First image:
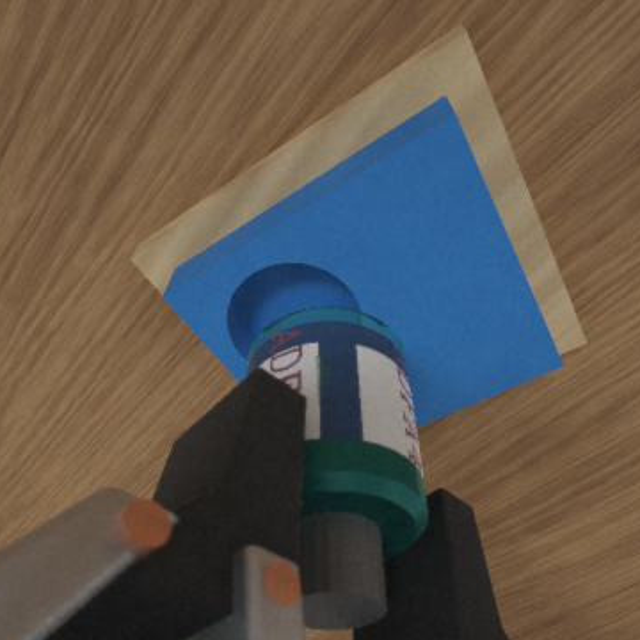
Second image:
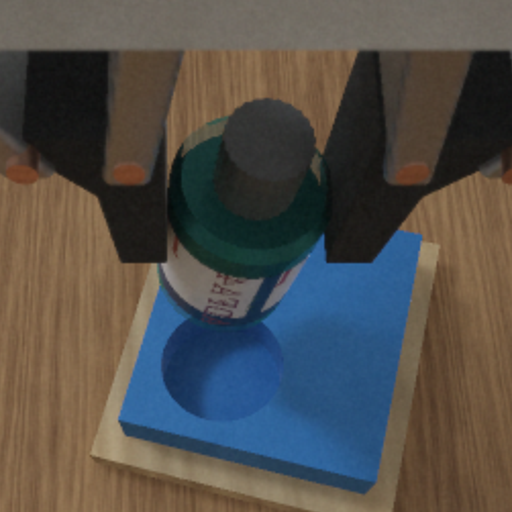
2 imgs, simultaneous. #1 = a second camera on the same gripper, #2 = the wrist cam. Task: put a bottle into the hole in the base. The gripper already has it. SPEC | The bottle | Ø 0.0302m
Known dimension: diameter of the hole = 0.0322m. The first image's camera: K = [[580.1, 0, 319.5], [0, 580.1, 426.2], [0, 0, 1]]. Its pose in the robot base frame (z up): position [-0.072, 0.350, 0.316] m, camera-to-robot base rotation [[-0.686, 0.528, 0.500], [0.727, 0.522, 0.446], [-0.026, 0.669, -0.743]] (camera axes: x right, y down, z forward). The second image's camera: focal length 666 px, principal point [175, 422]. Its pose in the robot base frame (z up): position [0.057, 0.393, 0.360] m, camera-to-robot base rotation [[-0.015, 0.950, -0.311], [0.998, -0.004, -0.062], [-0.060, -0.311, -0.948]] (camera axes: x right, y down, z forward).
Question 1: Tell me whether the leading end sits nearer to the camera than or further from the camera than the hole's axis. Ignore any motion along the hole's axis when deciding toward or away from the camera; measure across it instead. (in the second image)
further

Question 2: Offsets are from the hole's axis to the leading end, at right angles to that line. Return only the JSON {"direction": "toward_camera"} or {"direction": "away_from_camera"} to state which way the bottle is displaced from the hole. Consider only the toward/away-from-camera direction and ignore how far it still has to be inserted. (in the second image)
{"direction": "away_from_camera"}

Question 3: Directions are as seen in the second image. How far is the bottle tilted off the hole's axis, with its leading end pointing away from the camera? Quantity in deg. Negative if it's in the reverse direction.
6

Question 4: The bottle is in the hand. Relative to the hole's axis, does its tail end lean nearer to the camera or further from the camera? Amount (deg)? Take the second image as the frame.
6° nearer

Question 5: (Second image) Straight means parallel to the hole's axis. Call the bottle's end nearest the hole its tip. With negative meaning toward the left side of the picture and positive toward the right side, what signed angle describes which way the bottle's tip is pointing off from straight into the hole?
-9°

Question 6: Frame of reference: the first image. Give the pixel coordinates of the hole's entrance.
[294, 325]

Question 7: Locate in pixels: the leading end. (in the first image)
[326, 360]

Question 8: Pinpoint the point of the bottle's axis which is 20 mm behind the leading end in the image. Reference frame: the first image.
[328, 443]

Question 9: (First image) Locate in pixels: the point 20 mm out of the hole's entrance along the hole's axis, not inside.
[289, 376]

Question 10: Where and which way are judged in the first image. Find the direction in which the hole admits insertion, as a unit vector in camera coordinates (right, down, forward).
[0.03, -0.67, 0.74]

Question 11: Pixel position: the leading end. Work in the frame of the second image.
[221, 273]

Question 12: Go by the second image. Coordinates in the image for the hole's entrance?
[222, 363]

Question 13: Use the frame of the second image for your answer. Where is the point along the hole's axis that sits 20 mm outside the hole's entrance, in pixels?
[222, 330]

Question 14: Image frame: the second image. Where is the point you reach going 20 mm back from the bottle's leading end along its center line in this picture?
[237, 230]

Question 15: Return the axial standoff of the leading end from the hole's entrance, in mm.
25.8

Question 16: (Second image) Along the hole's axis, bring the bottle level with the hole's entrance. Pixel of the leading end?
[221, 323]

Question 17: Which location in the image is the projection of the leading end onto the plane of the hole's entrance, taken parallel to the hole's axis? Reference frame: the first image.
[328, 293]

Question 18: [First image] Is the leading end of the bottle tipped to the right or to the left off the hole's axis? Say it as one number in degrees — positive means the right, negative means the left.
-3

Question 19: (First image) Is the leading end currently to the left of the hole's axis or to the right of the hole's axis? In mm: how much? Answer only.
7.3 mm right

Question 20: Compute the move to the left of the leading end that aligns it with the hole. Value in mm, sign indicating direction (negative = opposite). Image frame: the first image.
7.3
